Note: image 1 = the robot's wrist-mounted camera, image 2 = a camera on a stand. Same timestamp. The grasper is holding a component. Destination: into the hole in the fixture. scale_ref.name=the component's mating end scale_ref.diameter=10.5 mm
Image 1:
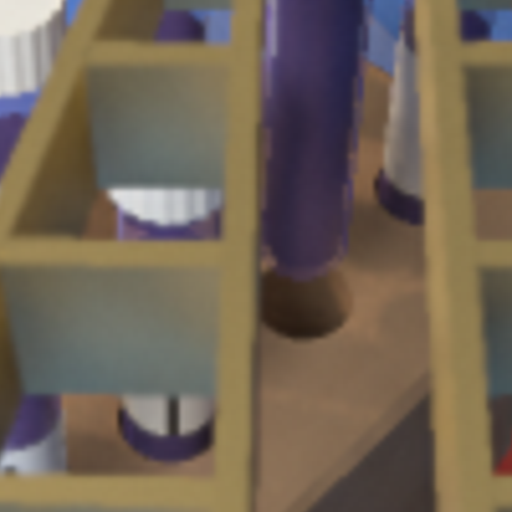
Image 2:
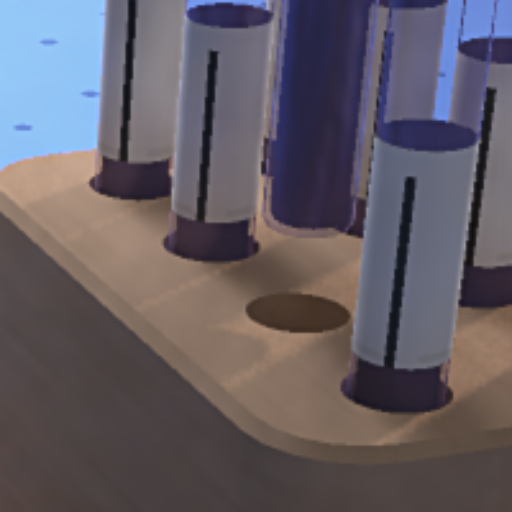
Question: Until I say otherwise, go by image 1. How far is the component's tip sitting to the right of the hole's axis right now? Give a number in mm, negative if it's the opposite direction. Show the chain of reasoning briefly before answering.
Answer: Tip at (301, 246), hole at (302, 298)
Gap along the axis ≈ 10.9 mm
Pushed straight in, it lands at (297, 299)
Its miss has a component of 5.4 px to the left
Scale that way ≈ 8.32 px/mm
Offset = 5.4 / 8.32 = 0.6 mm
Answer: -0.6
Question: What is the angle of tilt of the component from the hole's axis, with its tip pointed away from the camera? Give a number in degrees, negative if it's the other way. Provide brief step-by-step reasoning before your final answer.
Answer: Tip at (301, 246)
30 mm back along its center line: (314, 76)
If it were straight, that would be at (315, 76)
The difference has a component of 0.2 px nearer to the camera
At about 7.09 px/mm, that's 0.2 / 7.09 = 0.0 mm
Its top leans asin(0.0 / 30) = 0° that way
Answer: 0
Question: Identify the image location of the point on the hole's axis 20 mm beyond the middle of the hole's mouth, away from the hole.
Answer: (311, 197)
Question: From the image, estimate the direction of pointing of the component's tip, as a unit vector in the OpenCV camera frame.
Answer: [-0.05, 0.78, 0.63]
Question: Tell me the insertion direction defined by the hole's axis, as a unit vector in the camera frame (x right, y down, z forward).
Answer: [-0.05, 0.78, 0.63]
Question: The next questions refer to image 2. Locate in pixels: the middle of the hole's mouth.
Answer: (297, 312)
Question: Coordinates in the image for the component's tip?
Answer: (307, 223)
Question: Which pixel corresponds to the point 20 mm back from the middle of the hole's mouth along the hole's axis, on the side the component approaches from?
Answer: (313, 150)
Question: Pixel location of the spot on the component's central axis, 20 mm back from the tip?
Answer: (324, 56)
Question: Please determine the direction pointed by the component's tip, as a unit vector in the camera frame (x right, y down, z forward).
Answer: [0.02, 0.88, 0.47]
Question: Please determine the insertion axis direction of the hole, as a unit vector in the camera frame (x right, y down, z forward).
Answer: [0.02, 0.88, 0.48]
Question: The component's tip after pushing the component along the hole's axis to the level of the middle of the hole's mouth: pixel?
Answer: (298, 310)
